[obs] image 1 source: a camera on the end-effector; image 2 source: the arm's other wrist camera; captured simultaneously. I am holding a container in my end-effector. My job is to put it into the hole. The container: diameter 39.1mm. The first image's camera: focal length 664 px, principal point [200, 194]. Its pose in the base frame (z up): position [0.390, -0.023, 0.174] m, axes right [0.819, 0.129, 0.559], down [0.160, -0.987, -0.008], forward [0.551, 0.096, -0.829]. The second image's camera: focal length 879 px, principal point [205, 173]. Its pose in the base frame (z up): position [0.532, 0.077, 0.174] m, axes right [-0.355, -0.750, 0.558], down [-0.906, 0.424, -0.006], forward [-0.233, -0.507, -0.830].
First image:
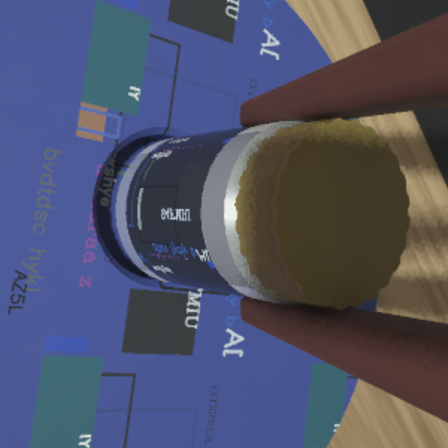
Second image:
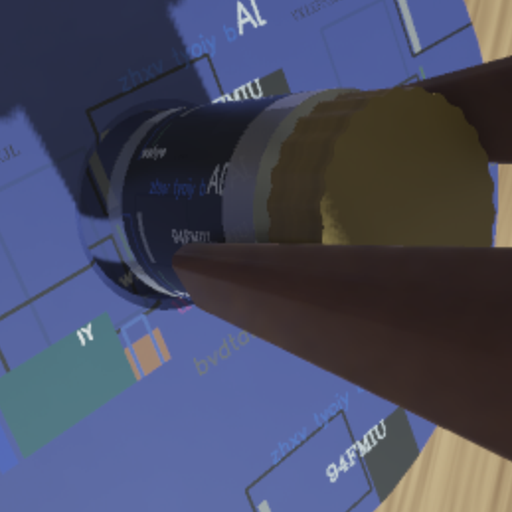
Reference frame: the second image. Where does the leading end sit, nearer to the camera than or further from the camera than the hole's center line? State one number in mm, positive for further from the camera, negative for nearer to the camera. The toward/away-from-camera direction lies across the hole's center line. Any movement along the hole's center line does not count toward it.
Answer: 0.6
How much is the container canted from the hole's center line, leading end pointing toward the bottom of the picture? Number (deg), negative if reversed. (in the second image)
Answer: 0
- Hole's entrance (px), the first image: [166, 207]
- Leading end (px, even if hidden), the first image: [176, 210]
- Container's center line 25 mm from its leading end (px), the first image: [231, 211]
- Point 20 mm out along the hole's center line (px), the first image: [206, 207]
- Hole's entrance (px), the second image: [171, 204]
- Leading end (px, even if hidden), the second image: [187, 201]
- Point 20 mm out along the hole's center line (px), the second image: [225, 206]
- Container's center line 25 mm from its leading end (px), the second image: [260, 204]
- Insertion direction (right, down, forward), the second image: [-0.56, 0.01, 0.83]
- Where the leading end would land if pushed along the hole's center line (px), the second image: [173, 201]
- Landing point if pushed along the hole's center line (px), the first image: [166, 210]
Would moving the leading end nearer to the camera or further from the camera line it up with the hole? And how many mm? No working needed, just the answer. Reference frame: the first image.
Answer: Nearer, 0.2 mm
